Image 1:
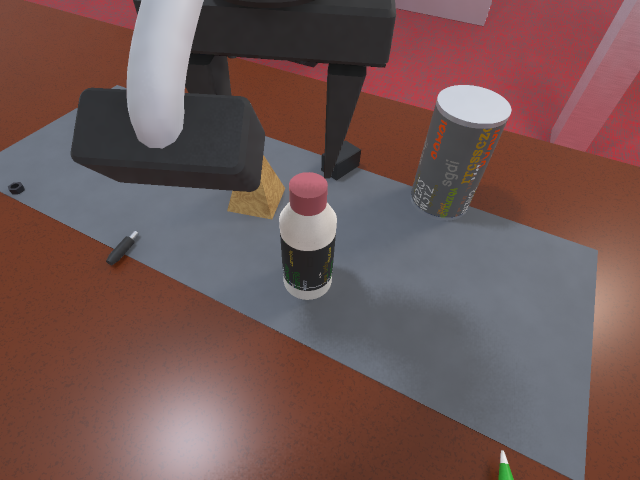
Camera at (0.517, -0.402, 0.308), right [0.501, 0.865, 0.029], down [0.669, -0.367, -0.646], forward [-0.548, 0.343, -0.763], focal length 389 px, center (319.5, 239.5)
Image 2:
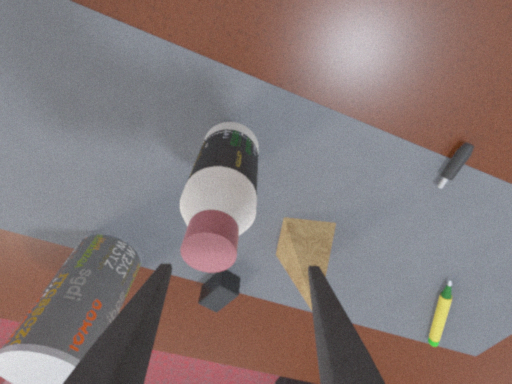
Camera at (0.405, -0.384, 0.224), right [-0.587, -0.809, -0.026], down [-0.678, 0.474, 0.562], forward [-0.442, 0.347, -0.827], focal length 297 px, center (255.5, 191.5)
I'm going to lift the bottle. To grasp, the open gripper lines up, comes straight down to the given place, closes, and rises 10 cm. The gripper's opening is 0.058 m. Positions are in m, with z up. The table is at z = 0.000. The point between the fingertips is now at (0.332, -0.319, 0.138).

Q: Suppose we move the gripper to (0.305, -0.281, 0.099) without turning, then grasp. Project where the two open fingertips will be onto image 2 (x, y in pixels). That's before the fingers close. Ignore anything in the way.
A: (174, 265) and (268, 266)

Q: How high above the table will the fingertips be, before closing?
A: 0.099 m

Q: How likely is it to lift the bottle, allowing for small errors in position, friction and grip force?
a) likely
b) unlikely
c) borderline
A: b

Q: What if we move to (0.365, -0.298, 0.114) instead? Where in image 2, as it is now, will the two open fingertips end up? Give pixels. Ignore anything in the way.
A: (103, 203) and (226, 204)

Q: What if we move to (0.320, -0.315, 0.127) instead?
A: (188, 264) and (308, 266)
